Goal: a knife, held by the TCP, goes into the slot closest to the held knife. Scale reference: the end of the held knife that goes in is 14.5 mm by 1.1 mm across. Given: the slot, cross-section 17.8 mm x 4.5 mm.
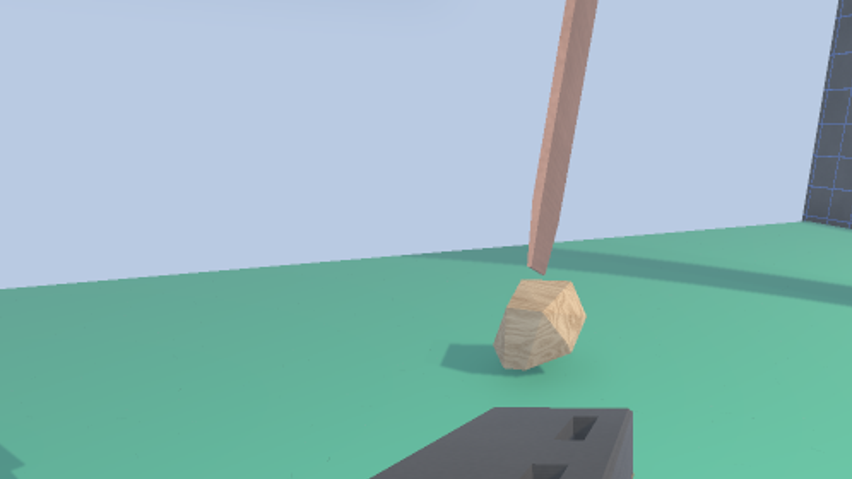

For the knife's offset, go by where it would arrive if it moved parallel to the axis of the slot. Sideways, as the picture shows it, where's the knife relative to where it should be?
Too far left

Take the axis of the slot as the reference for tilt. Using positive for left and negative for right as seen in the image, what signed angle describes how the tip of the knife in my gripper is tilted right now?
12°

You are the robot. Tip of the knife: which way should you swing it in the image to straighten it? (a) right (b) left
a

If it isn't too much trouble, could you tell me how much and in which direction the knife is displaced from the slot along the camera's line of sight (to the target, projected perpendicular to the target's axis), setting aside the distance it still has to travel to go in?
3.4 mm toward the camera

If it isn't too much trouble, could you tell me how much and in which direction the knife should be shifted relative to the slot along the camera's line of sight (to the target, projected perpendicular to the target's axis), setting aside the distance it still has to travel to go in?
3.4 mm away from the camera
